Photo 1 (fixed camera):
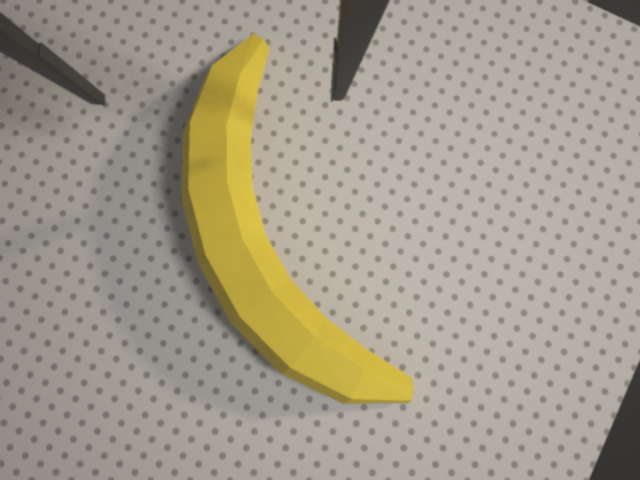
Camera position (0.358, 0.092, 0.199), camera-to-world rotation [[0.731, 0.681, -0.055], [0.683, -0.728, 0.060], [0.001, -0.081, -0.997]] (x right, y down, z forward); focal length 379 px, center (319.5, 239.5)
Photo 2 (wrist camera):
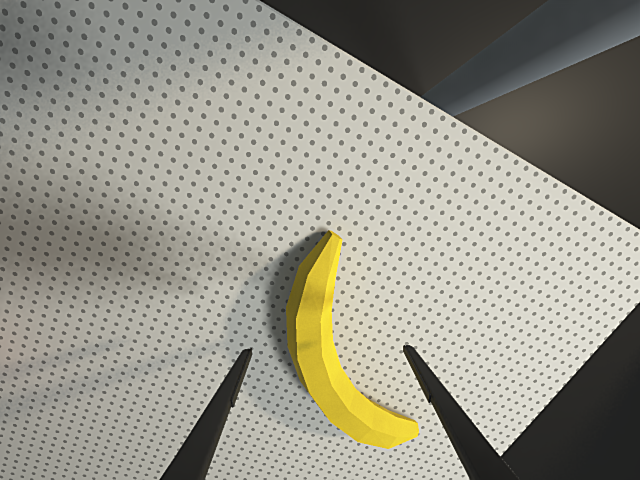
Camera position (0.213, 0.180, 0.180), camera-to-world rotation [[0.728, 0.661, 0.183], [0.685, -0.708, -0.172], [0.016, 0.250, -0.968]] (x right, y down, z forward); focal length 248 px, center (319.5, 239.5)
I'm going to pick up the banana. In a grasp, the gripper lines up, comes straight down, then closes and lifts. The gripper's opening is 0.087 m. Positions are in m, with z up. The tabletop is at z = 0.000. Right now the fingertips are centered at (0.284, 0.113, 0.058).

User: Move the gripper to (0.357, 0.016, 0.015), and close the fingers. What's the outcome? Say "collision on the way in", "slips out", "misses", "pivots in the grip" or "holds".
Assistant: collision on the way in

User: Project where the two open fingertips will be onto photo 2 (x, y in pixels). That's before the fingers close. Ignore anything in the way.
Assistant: (257, 437) and (358, 434)

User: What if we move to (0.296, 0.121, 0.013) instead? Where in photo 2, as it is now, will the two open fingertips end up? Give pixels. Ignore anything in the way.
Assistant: (285, 313) and (399, 310)

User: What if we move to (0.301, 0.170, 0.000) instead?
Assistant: (335, 266) and (447, 264)

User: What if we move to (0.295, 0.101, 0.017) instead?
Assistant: (265, 332) and (381, 330)

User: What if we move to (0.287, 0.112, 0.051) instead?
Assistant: (257, 347) and (400, 343)

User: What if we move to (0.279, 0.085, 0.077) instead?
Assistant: (199, 407) and (368, 402)

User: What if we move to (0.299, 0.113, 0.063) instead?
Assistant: (270, 372) and (423, 369)

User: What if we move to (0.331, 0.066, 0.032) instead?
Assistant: (268, 403) and (385, 401)

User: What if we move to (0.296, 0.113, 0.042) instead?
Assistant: (272, 345) and (407, 342)
